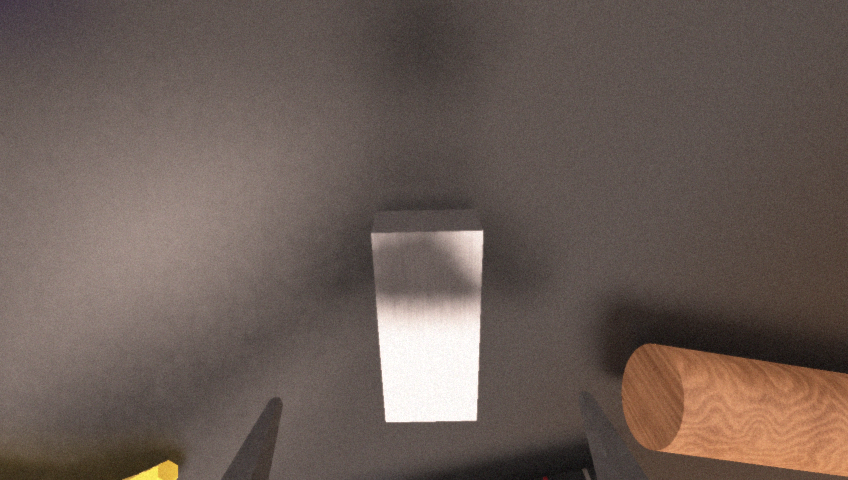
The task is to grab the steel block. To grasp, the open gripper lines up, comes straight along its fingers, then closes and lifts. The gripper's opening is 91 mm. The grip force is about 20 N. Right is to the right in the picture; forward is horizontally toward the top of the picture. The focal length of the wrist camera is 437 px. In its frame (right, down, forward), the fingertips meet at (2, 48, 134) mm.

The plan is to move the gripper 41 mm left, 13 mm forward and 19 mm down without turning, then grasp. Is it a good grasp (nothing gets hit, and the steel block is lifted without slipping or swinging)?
No

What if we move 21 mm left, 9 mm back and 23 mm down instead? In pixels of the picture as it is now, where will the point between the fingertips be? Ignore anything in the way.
(372, 370)
